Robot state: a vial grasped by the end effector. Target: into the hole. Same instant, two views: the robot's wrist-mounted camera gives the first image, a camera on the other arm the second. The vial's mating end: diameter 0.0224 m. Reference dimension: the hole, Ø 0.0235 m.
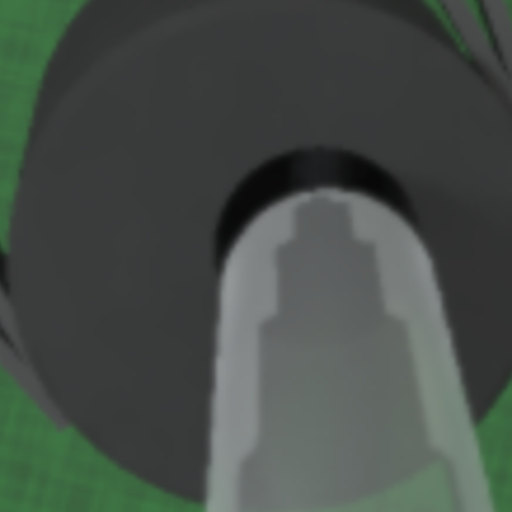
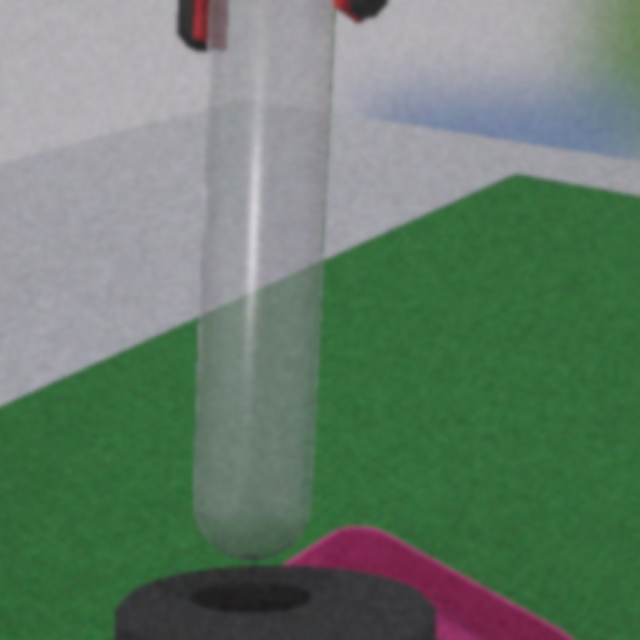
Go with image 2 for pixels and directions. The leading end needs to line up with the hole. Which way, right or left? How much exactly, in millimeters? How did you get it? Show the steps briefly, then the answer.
Leading end at (249, 557), hole at (251, 596)
Gap along the axis ≈ 7.6 mm
Pushed straight in, it lands at (250, 596)
Its miss has a component of 1.3 px left
Scale that way ≈ 5.19 px/mm
Offset = 1.3 / 5.19 = 0.3 mm
=> 0.3 mm right

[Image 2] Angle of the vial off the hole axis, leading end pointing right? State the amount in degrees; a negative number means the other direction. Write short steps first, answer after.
Leading end at (249, 557)
50 mm back along its center line: (261, 292)
If it were straight, that would be at (249, 292)
The difference has a component of 12.0 px right
At about 5.41 px/mm, that's 12.0 / 5.41 = 2.2 mm
Its tail end leans asin(2.2 / 50) = 3° that way, so its leading end points left
=> -3

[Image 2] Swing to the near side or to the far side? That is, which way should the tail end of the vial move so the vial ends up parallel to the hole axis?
far side
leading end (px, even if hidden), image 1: (326, 268)
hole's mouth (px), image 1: (318, 248)
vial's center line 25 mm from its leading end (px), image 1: (332, 340)
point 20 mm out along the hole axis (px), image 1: (332, 301)
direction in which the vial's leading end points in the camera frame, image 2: [-0.05, 0.99, 0.14]
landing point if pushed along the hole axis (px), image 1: (320, 248)
